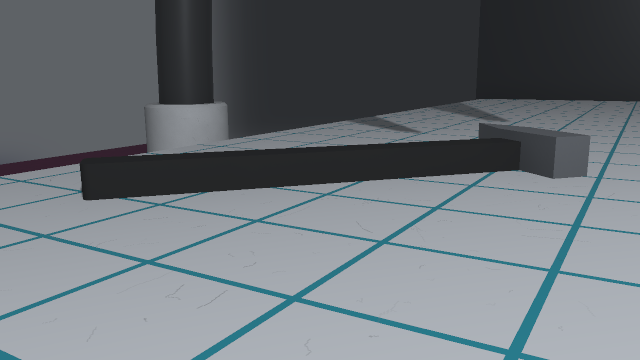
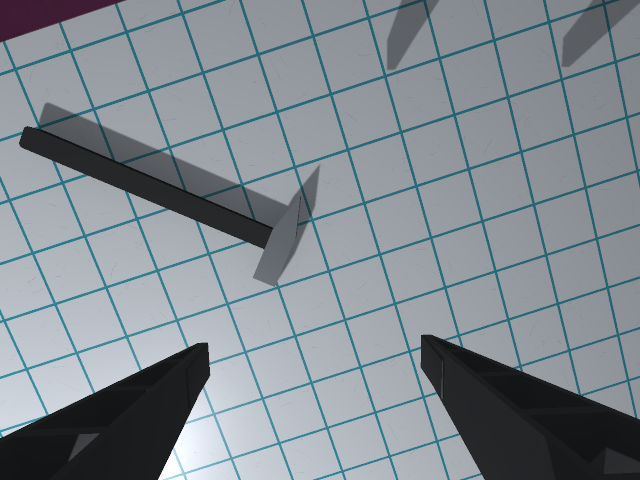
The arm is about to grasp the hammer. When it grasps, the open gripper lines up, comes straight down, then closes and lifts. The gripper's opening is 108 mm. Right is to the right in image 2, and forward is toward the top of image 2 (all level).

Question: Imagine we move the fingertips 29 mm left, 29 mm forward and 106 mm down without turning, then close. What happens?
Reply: The fingers miss it, and close on air.
